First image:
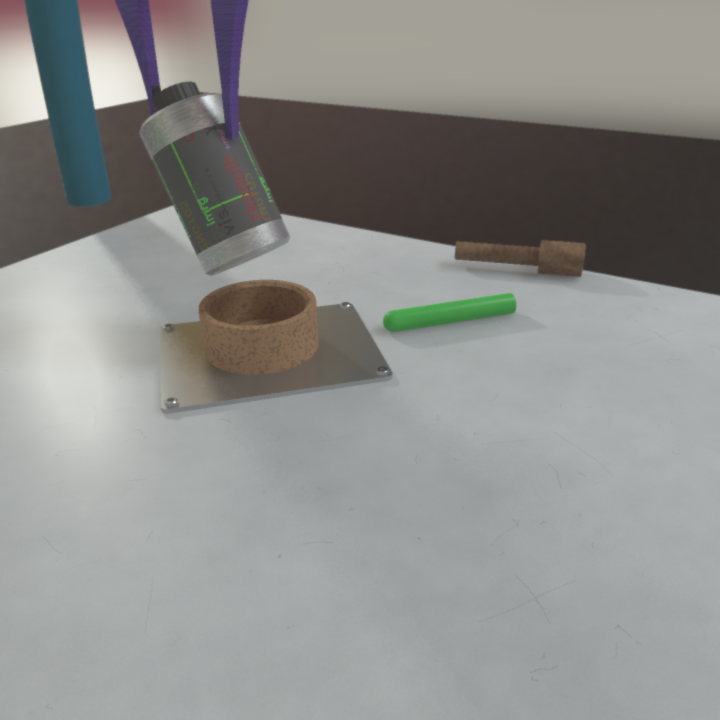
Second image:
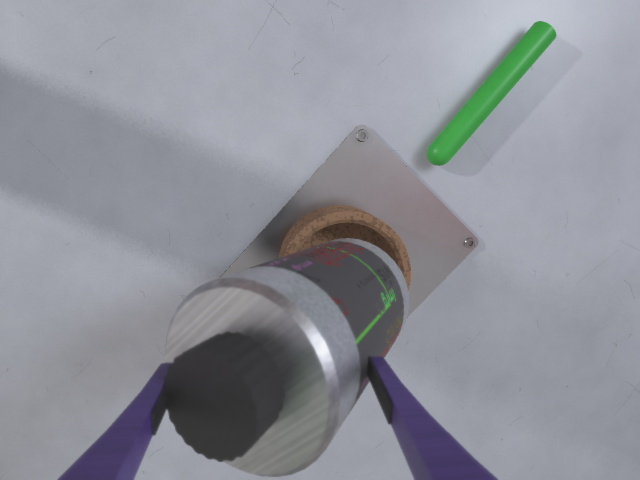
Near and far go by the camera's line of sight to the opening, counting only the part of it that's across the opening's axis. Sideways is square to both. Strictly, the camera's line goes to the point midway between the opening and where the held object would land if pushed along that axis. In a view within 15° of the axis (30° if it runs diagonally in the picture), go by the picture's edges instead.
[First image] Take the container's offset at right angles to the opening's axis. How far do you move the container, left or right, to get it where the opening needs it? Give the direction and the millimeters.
2.0 mm right

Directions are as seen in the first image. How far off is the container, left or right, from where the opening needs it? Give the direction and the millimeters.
2.0 mm left

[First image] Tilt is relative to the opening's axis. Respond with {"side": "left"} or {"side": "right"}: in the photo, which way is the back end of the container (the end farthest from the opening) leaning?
{"side": "left"}

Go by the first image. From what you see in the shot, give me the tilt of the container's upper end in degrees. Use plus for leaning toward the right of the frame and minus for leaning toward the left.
-19°

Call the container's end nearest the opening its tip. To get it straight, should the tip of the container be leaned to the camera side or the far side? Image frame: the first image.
Lean it 24° to the far side.

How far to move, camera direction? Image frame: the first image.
1.7 mm toward the camera.

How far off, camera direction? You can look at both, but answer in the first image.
1.7 mm too far from the camera.
